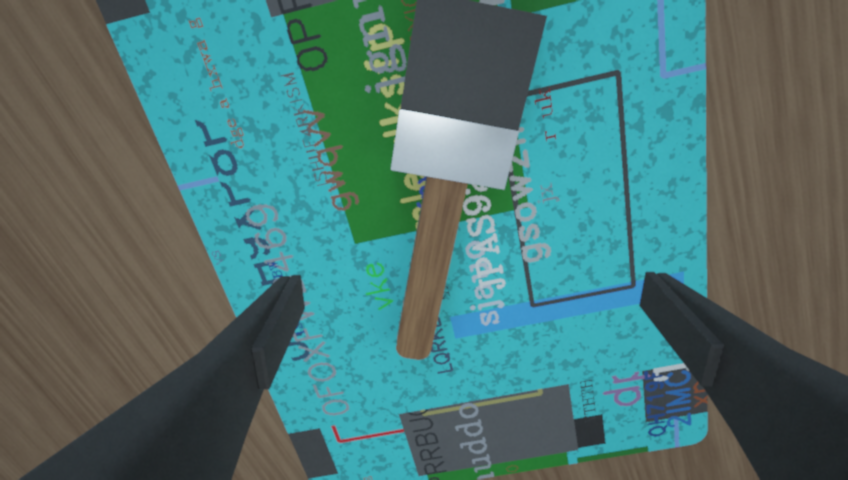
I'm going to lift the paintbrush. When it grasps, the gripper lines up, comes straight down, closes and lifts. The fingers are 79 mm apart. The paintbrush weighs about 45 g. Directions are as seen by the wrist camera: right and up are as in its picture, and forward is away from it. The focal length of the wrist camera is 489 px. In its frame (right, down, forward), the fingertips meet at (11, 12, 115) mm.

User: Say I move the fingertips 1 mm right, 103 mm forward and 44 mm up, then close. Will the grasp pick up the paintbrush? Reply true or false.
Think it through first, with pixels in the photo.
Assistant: Open fingertips: (362, 167) and (539, 165)
Their height above the table: 8 mm
Way in: clear.
The fingers overlap it by 5 mm from their tips.
Width at the pads: 51 mm
Once gripped, the pads press on it about 5° from head-on.
Weight: about 45 g
Center of mass: (449, 166), 0 mm horizontally from the middle of where it's gripped
The pads can hold that.
Answer: true
